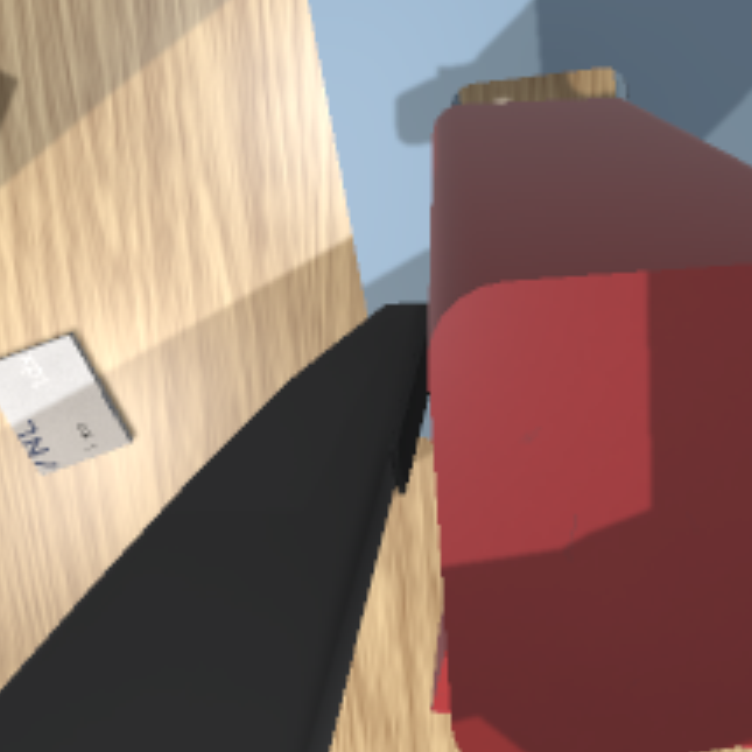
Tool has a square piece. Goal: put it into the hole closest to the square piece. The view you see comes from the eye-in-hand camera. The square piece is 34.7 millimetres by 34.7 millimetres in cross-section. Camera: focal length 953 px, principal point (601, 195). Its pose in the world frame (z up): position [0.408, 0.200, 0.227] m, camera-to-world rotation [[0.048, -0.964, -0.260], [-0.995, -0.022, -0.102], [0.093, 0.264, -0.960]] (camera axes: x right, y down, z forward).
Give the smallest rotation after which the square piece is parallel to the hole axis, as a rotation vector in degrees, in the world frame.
[-4, -4, 0]

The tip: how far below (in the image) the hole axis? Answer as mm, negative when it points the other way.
-0.3

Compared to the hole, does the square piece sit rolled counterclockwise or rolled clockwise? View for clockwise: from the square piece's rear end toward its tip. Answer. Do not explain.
clockwise

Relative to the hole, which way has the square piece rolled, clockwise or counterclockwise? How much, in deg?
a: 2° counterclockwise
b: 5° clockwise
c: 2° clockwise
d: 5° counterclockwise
b

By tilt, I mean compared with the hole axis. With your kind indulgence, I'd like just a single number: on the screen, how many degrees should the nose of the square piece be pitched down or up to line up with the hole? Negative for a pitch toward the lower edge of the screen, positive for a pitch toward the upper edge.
+4°

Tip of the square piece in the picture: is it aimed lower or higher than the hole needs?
lower

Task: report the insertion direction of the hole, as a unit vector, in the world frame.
[0.00, 0.00, -1.00]

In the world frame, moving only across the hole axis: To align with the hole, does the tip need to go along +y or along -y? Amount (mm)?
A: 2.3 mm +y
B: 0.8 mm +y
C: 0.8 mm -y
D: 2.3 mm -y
D

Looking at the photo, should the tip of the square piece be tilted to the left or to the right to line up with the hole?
To the right.

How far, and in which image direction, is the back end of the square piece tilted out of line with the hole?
4° to the right
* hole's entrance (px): (548, 162)
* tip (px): (542, 204)
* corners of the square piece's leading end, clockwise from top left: (430, 105), (641, 96), (644, 295), (443, 311)
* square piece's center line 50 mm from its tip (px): (588, 292)
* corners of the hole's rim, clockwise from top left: (447, 86), (625, 64), (642, 233), (473, 255)
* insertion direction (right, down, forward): [-0.09, -0.26, 0.96]
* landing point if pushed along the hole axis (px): (536, 160)
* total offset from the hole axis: 2.3 mm
